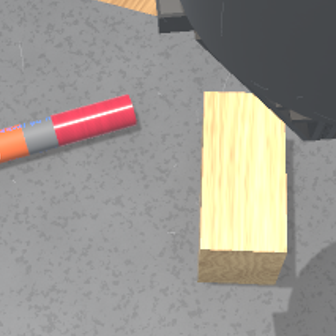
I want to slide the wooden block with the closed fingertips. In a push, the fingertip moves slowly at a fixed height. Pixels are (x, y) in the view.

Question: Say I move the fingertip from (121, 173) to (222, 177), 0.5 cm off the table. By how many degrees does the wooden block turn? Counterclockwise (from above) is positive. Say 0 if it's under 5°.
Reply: -42

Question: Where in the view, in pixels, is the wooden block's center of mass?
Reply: (240, 189)

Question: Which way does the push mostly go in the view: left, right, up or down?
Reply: right
